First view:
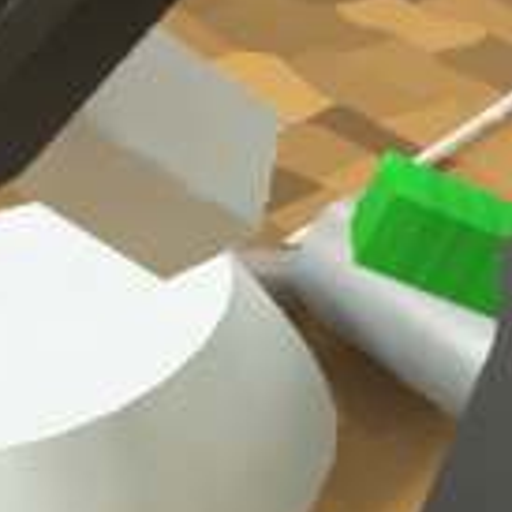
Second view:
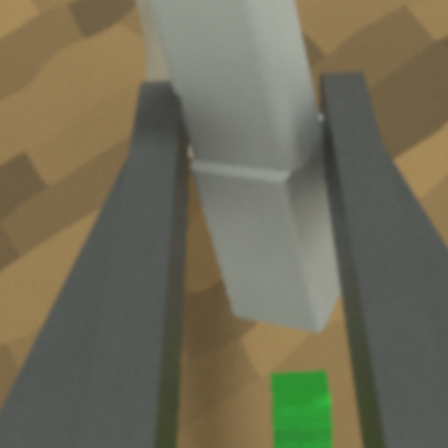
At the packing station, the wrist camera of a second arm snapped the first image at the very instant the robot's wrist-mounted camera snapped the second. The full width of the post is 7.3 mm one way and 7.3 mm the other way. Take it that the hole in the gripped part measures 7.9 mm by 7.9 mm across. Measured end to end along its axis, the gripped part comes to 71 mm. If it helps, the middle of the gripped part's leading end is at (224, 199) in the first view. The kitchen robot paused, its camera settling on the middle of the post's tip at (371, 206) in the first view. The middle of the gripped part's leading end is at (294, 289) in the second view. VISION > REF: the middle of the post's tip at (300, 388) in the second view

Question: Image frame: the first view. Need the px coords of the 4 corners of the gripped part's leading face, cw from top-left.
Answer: (190, 164), (286, 111), (261, 237), (162, 286)
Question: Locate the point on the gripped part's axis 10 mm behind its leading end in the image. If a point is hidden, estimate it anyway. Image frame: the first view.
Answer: (130, 137)
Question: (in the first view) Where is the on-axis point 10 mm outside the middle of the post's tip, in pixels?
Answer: (262, 160)
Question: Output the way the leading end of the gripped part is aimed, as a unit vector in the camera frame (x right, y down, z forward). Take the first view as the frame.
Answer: [0.63, 0.53, 0.57]
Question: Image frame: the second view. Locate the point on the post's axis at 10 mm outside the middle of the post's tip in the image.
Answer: (298, 316)
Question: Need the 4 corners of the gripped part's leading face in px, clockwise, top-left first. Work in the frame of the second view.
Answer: (269, 248), (355, 262), (321, 335), (231, 317)
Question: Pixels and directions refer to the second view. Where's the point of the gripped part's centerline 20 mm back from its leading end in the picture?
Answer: (264, 170)
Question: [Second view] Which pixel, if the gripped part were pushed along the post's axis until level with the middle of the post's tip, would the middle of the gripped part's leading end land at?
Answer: (296, 367)
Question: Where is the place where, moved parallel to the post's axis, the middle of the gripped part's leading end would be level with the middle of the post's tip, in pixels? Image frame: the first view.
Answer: (347, 250)
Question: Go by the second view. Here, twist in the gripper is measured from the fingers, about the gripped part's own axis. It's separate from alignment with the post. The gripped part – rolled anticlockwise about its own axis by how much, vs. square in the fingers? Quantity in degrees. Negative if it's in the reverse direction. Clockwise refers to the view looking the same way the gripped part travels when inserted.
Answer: -26
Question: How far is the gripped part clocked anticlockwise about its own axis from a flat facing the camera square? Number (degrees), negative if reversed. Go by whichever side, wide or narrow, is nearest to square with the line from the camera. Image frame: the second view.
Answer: -33
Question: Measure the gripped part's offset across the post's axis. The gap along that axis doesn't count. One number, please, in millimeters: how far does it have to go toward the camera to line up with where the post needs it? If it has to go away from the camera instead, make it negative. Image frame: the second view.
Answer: +4.5 mm
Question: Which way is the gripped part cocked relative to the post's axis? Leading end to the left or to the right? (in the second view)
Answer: right
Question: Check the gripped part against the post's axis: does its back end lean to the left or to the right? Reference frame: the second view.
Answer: left
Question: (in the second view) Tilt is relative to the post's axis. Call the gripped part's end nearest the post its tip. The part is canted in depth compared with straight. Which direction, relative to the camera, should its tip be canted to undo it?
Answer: Toward the camera
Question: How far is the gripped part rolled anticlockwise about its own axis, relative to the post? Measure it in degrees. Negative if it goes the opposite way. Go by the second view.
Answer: -27
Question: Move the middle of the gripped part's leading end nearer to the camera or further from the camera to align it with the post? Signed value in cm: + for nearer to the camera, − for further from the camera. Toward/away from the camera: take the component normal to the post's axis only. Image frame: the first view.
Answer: +0.18
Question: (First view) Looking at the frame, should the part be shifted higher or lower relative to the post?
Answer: Higher
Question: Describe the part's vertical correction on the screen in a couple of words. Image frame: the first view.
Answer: Move it up
